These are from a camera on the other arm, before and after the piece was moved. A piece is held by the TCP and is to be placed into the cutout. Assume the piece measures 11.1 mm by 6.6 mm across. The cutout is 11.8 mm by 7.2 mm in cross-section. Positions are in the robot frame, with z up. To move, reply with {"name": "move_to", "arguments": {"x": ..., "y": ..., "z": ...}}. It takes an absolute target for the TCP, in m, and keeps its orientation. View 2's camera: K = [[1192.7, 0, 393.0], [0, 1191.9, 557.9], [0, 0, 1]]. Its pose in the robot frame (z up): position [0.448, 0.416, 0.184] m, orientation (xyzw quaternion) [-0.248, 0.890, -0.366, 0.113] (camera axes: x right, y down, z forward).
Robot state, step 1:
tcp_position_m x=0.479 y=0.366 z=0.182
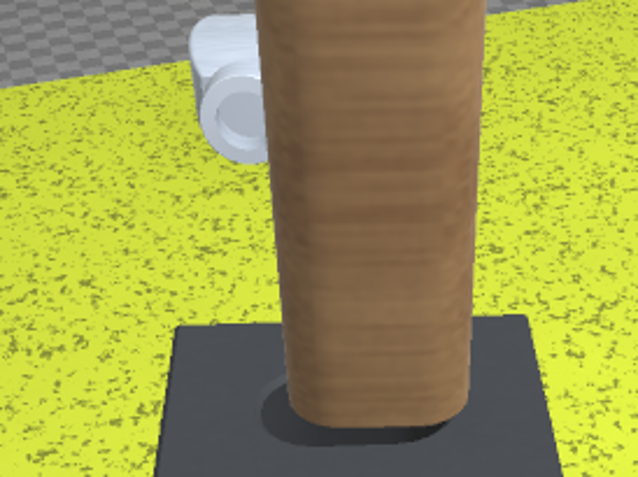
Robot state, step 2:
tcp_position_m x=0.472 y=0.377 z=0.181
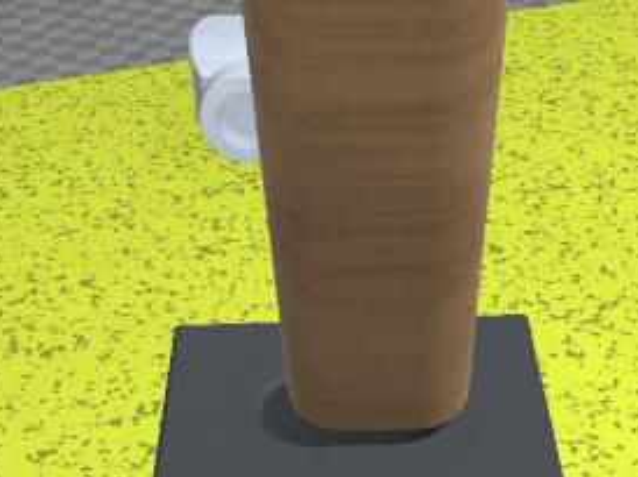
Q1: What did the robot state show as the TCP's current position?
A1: x=0.472 y=0.377 z=0.181

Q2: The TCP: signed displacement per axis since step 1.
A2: x=-0.007 y=0.011 z=-0.001
